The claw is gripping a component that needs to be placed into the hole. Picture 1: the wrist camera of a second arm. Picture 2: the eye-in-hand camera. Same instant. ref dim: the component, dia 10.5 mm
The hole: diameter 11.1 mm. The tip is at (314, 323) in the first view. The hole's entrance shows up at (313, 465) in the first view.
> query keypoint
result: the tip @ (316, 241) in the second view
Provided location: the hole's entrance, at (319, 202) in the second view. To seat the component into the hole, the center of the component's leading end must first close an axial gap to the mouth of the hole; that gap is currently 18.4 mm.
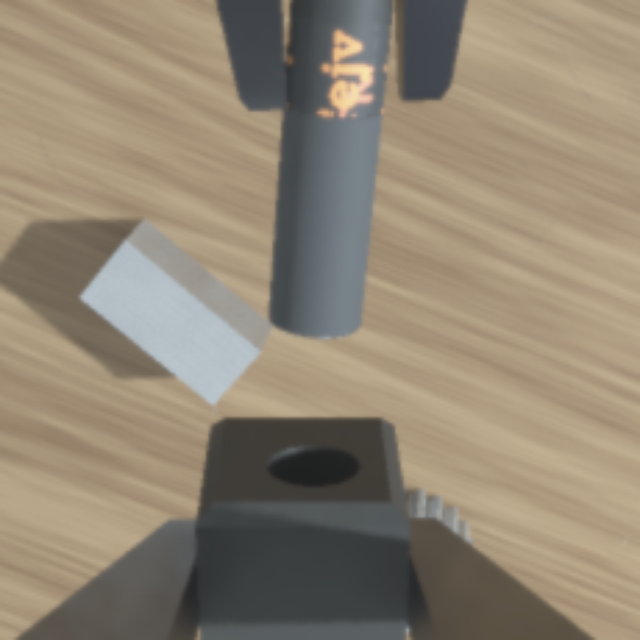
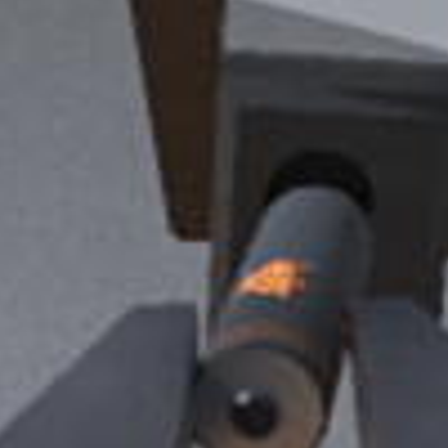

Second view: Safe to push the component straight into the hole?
No. Swing the component's tail end 5° right, pivoting on its tip. Move the component 1 mm away from the camera. Then slide it straight in.
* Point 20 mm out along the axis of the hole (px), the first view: (313, 306)
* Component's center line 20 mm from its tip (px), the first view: (329, 146)
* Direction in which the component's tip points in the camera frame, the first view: [-0.08, 0.90, 0.42]
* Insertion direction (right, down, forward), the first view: [0.00, 0.91, 0.42]
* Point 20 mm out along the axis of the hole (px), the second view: (315, 261)
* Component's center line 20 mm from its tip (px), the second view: (292, 308)
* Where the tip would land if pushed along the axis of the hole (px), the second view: (319, 189)
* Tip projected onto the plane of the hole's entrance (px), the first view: (314, 471)
